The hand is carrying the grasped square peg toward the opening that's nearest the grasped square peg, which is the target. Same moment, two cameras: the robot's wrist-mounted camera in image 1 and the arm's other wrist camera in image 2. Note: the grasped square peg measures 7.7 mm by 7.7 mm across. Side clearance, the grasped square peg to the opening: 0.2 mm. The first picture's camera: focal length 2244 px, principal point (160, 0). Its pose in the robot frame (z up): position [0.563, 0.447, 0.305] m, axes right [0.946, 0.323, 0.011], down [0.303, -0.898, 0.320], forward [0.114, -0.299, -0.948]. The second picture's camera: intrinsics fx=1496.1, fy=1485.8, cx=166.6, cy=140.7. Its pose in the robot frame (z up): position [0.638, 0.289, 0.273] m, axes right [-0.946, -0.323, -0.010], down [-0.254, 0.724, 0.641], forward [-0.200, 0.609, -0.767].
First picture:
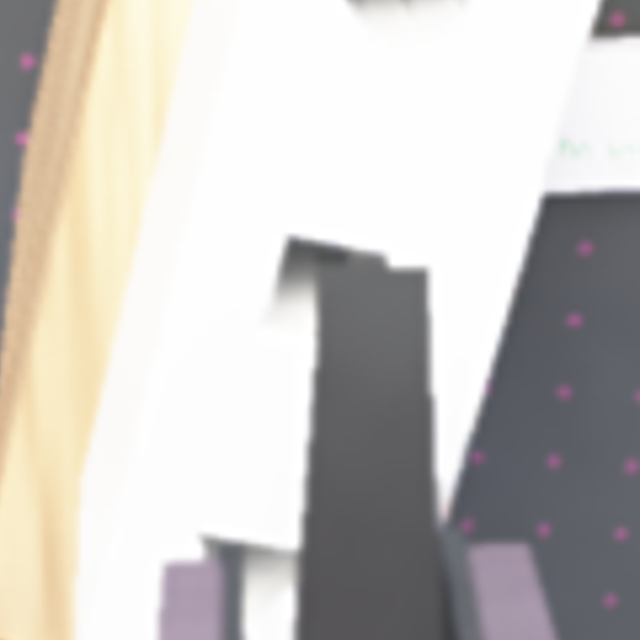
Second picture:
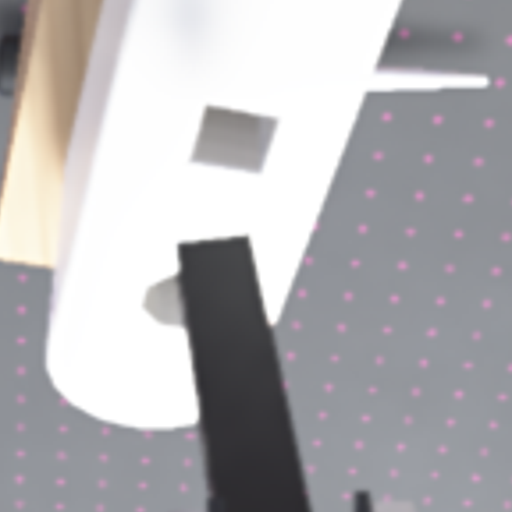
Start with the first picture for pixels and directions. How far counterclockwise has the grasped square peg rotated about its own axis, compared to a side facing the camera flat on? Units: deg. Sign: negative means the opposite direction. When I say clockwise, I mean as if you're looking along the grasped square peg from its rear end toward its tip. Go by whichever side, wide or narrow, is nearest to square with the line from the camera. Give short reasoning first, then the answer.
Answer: Across its tip, its midline runs from (320, 315) to (432, 315)
Square to the camera, that would run from (320, 313) to (432, 317)
So it's rolled about 2° counterclockwise
So: +2

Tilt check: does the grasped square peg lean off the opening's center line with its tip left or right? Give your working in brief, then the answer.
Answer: Tip at (376, 315)
30 mm back along its center line: (371, 566)
If it were straight, that would be at (431, 559)
The difference has a component of 60.3 px left
At about 17.98 px/mm, that's 60.3 / 17.98 = 3.4 mm
Its rear end leans asin(3.4 / 30) = 7° that way, so its tip points right
So: Right

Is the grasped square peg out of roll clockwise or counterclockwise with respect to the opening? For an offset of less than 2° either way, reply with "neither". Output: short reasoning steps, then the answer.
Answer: Across its tip, its midline runs from (320, 315) to (432, 315)
Matched to the opening, that would run from (321, 302) to (430, 328)
So it's rolled about 16° counterclockwise
So: Counterclockwise

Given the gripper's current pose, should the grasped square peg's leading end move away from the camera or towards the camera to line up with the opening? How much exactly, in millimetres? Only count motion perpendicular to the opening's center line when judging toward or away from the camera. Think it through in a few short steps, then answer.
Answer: The first picture: tip at (376, 315), opening at (327, 294)
The second picture: tip at (214, 263), opening at (233, 140)
Let g be the gap along the axis, d the offset away from the first picture's camera, and s the offset to the right in the first picture
s ≈ 3.1 mm
In the first picture it looks 2.0 mm out along the axis: 0.45 g + 0.89 d - 0.02 s = 2.0
In the second picture it looks 12.2 mm out along the axis: 0.64 g - 0.76 d + 0.12 s = 12.2
Solving: g = 13.3 mm, d = -4.4 mm
So: Away, 4.4 mm

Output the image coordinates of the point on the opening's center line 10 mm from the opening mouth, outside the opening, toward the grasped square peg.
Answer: (338, 357)

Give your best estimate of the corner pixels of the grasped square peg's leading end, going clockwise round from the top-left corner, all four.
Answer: (318, 265), (431, 264), (433, 365), (321, 365)

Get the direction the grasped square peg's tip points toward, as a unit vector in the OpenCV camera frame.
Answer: [0.10, -0.33, 0.94]

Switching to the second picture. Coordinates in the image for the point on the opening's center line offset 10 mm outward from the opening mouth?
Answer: (236, 205)

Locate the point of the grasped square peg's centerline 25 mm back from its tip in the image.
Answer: (250, 462)

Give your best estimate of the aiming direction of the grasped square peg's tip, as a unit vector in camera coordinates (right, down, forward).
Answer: [-0.10, -0.62, 0.77]

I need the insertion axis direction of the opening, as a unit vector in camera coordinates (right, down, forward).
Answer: [0.01, -0.64, 0.77]

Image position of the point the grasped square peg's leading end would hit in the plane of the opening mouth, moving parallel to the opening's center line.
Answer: (212, 176)

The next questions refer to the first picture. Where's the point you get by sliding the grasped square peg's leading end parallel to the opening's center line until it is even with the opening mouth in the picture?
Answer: (357, 234)

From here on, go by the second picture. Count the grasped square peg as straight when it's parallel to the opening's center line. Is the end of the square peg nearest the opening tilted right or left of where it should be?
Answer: left

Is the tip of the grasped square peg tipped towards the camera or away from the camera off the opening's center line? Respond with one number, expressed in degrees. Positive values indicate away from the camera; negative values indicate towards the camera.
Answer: +1

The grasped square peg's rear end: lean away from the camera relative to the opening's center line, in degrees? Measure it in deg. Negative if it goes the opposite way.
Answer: -1
